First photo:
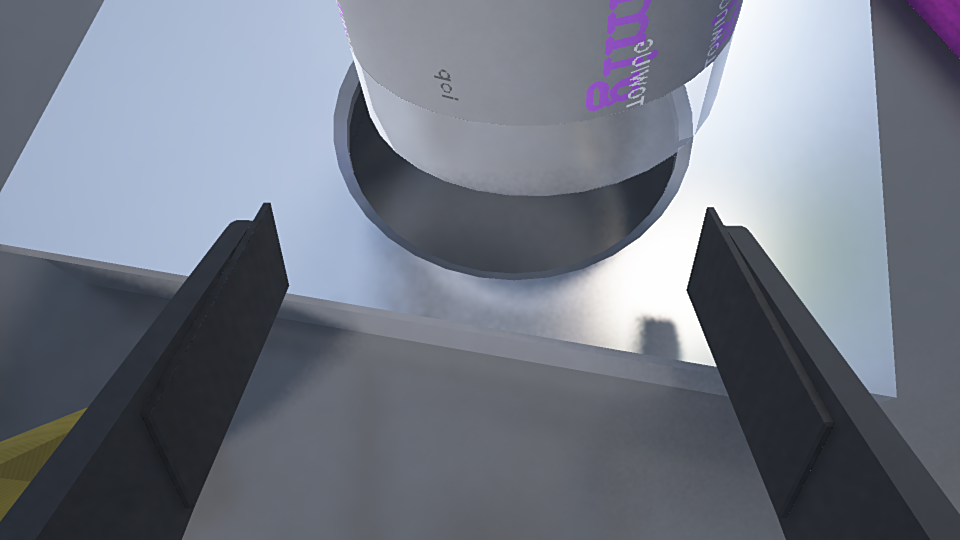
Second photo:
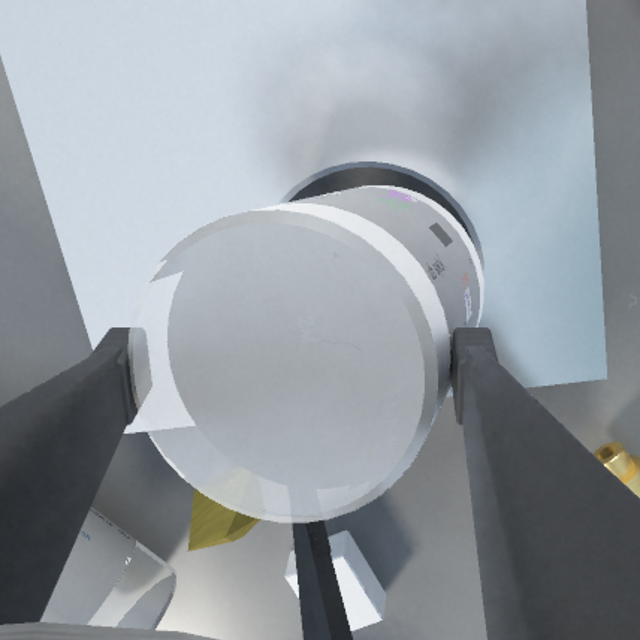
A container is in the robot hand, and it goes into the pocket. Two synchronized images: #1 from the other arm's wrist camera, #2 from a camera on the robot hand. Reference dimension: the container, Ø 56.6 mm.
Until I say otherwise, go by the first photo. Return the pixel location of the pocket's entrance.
(511, 113)

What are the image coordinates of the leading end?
(537, 76)

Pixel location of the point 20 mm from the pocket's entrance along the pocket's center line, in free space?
(515, 33)

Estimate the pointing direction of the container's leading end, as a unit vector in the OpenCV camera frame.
[0.08, 0.58, 0.81]

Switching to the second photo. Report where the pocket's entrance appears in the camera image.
(369, 276)

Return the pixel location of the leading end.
(381, 289)

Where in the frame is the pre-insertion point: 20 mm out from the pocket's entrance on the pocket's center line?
(364, 301)

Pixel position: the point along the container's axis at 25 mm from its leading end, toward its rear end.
(362, 305)

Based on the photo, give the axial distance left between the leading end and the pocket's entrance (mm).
11.4

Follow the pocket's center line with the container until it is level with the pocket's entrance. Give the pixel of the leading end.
(383, 276)

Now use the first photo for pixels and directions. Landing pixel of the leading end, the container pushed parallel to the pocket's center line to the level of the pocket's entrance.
(533, 118)

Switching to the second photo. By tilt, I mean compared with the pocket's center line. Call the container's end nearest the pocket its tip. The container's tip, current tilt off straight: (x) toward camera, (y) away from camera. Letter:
y

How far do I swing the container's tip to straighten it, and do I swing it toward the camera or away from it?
10°, toward the camera

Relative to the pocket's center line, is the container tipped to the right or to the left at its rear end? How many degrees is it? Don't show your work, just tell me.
10° left

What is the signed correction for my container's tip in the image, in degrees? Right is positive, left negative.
-10°

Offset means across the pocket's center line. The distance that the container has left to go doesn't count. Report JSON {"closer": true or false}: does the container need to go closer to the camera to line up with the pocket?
{"closer": false}

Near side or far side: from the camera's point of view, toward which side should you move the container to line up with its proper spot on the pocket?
Far side

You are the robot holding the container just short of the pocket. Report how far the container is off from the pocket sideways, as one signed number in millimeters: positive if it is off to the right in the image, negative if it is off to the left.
+4.0 mm

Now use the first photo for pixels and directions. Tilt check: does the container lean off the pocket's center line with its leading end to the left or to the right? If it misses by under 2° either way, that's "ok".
Right

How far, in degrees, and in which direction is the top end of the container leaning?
5° to the left
